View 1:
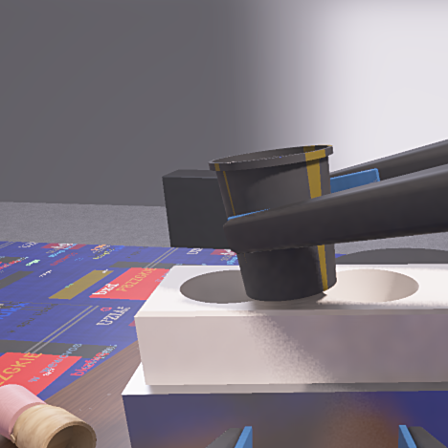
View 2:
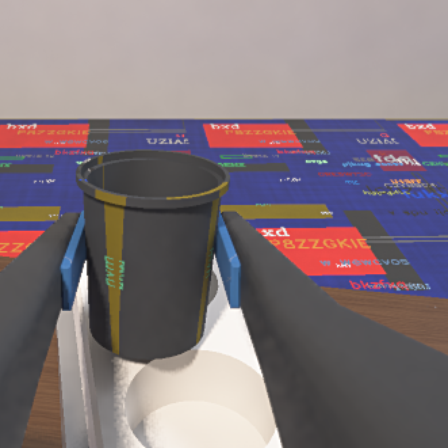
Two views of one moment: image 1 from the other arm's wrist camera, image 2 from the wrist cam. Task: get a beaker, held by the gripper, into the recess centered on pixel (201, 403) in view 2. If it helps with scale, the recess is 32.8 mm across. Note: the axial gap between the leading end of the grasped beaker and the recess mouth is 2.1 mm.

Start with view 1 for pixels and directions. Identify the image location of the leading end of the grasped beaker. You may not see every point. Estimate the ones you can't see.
(291, 286)

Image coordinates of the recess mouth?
(368, 284)

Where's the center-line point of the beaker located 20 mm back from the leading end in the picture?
(281, 222)

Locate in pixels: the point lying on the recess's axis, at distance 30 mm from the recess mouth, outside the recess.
(370, 190)

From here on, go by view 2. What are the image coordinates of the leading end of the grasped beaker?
(147, 324)

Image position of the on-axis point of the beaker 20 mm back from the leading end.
(150, 249)

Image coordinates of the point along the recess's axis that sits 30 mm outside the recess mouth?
(207, 286)

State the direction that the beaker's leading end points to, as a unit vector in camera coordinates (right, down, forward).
[-0.04, 0.97, 0.24]

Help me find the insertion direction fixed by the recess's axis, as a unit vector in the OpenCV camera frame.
[-0.02, 0.93, 0.36]

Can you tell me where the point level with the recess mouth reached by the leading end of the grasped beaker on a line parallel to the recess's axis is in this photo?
(147, 331)

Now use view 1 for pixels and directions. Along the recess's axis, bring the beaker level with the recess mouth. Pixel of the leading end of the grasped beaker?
(291, 292)

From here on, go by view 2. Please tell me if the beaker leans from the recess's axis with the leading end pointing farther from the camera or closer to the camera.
Closer

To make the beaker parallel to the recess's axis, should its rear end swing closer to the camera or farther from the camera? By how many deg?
7° closer

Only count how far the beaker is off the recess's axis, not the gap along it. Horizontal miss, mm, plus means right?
-13 mm

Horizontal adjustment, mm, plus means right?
13 mm

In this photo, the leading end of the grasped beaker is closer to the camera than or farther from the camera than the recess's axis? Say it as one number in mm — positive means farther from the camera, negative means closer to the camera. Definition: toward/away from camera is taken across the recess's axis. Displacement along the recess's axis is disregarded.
22

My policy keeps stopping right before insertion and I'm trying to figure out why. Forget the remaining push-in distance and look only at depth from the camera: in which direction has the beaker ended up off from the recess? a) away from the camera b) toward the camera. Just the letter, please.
a

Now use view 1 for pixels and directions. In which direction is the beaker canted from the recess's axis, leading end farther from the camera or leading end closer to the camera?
Closer

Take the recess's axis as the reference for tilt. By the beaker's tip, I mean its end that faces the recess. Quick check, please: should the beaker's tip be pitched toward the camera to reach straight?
No
